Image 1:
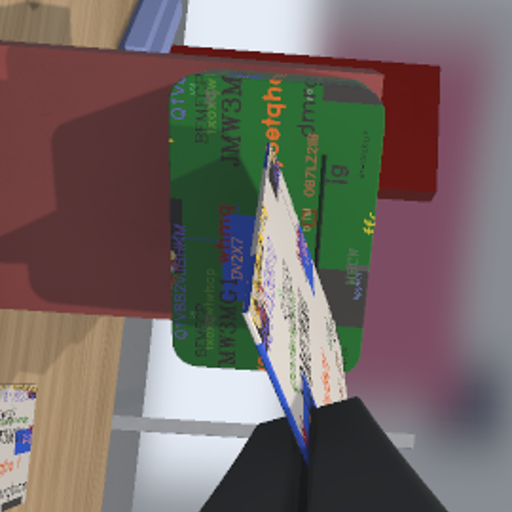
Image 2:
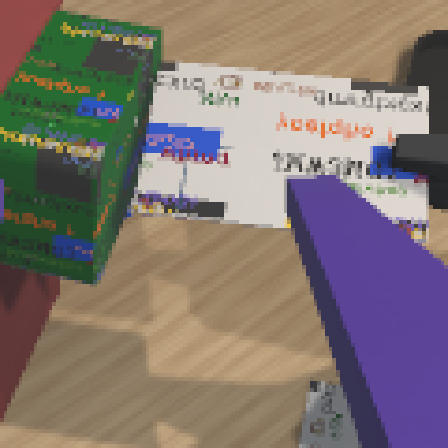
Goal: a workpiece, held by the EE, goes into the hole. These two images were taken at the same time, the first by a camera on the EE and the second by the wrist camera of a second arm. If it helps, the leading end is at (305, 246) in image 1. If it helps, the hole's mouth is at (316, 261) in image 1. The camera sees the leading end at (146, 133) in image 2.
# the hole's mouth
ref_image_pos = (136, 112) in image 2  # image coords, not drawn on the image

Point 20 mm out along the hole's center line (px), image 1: (316, 287)
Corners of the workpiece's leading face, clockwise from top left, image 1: (268, 148), (272, 147), (337, 330), (334, 331)
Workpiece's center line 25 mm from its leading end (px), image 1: (307, 288)
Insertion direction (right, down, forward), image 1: [0.00, -0.39, 0.92]
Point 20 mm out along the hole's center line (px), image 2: (200, 125)
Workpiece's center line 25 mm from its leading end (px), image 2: (228, 141)
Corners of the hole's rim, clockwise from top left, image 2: (157, 66), (156, 69), (113, 165), (113, 162)
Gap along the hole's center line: 5 mm
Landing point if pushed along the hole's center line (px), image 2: (132, 130)
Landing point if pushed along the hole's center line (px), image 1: (306, 241)
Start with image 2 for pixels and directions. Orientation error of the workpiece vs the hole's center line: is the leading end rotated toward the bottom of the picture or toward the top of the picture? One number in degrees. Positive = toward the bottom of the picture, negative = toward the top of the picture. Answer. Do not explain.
+5
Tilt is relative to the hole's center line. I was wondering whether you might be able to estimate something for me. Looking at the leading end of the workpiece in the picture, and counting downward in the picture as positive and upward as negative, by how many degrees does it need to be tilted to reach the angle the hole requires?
-5°
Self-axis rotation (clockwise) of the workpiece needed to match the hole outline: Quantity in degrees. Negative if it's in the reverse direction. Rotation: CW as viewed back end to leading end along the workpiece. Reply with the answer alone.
+22
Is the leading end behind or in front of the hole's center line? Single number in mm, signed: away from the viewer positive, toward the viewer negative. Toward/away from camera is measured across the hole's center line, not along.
-2
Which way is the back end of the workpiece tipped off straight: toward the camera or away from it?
The back end is tipped away from the camera.
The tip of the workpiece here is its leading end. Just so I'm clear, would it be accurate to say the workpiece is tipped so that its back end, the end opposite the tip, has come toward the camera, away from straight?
No
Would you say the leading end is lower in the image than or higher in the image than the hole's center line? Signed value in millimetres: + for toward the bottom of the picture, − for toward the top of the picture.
+6
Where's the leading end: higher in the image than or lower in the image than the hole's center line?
Lower
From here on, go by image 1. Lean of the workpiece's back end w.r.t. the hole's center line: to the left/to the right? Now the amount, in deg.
3° right
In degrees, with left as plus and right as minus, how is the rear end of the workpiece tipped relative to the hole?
-3°
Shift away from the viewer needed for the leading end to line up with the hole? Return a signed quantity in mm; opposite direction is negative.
+5
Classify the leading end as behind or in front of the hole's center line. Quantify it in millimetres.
5 mm in front
